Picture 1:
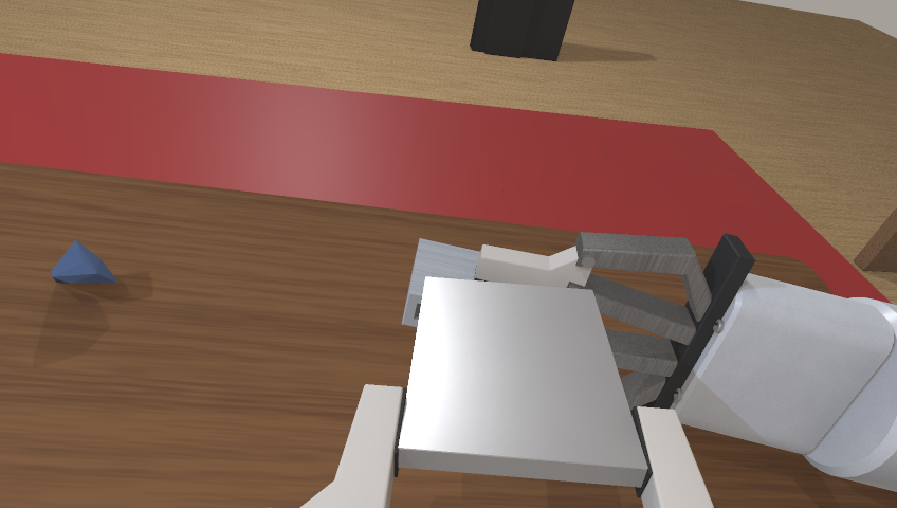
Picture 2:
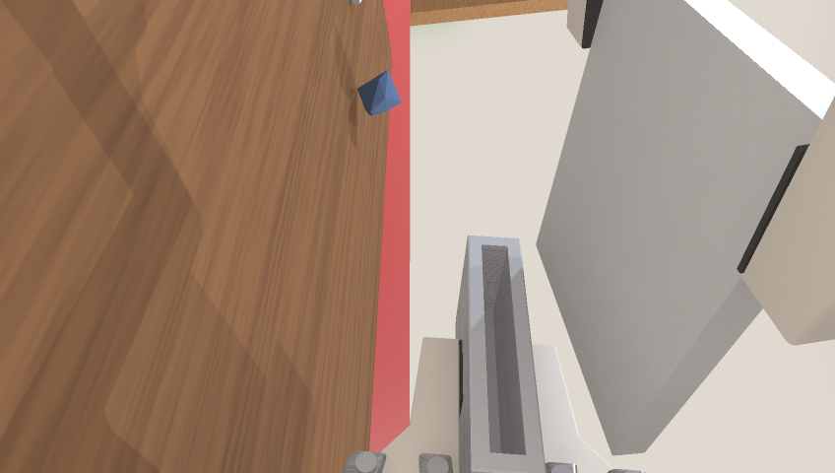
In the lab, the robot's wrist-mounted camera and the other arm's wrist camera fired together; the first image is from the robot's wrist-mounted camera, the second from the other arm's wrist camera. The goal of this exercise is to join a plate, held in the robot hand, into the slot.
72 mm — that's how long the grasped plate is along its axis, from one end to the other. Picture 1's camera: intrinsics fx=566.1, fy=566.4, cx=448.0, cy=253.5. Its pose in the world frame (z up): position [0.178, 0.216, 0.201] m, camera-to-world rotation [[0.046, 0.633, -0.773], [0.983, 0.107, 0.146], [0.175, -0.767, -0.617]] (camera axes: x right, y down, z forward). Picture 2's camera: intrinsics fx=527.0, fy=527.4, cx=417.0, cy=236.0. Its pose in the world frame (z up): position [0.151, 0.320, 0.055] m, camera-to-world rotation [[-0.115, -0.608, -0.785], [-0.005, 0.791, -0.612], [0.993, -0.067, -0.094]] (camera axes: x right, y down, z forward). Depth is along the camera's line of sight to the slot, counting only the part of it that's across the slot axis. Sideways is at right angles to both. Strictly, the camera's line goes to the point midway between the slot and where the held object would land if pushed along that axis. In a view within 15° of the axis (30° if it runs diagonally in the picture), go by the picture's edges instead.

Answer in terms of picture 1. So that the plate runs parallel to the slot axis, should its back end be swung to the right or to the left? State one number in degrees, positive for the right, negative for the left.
0
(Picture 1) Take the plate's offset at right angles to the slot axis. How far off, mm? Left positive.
-6 mm
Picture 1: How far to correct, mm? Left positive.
6 mm
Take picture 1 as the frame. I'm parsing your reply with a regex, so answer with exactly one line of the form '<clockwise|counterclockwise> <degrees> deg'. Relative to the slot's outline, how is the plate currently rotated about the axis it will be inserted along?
counterclockwise 9 deg
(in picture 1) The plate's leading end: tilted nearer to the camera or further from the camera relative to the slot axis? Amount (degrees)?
0°
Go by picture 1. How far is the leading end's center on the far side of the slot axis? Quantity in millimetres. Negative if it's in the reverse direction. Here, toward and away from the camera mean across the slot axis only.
-17
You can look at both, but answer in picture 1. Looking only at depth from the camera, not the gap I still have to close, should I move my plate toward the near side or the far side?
Toward the far side.
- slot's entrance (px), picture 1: (492, 327)
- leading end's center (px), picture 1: (507, 290)
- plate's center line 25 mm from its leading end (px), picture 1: (511, 337)
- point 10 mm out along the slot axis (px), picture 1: (493, 345)
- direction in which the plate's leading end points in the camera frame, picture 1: [0.05, -0.50, 0.87]
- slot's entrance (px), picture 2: (500, 332)
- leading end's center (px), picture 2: (581, 332)
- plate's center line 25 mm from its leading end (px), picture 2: (614, 257)
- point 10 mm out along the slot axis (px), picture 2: (506, 306)
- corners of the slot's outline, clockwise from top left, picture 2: (481, 244), (507, 246), (526, 455), (489, 452)
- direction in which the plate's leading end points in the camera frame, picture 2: [-0.03, 0.70, 0.71]
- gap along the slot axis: 3 mm
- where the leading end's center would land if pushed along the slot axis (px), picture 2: (578, 339)
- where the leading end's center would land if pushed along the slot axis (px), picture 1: (507, 286)
